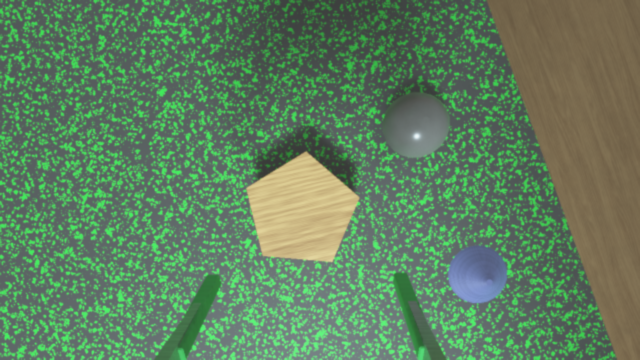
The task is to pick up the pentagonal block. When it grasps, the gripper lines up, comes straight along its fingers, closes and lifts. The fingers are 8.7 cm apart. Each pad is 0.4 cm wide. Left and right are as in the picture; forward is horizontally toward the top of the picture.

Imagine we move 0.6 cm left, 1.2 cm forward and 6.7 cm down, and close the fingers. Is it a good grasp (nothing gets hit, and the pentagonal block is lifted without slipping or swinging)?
Yes.

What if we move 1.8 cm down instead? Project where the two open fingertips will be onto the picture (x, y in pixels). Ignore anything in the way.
(232, 267) and (385, 265)

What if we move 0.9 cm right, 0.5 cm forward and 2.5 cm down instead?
(250, 255) and (397, 253)

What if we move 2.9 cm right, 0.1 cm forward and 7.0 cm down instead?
(293, 241) and (408, 240)

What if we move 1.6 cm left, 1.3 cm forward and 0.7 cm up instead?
(182, 258) and (363, 256)

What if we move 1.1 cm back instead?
(221, 301) and (392, 300)

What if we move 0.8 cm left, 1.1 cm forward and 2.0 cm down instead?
(219, 247) and (370, 245)

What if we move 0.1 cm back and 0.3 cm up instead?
(218, 284) and (394, 282)

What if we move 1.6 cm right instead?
(251, 279) and (424, 278)
